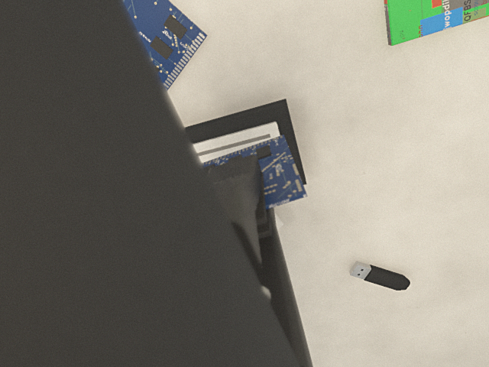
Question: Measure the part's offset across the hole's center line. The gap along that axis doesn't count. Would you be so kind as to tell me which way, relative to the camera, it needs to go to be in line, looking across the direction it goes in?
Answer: Away from the camera

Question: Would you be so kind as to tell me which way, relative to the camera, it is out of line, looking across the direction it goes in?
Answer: Toward the camera

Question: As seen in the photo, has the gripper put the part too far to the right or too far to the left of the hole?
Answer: It has put it too far to the right.

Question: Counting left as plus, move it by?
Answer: 5 mm

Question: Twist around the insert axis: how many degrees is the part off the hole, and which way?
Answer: 3°, counterclockwise

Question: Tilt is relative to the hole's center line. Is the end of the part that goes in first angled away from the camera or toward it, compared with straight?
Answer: away

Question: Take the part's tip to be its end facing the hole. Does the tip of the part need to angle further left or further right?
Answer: Further right

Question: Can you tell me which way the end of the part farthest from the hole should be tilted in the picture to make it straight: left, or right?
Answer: Left
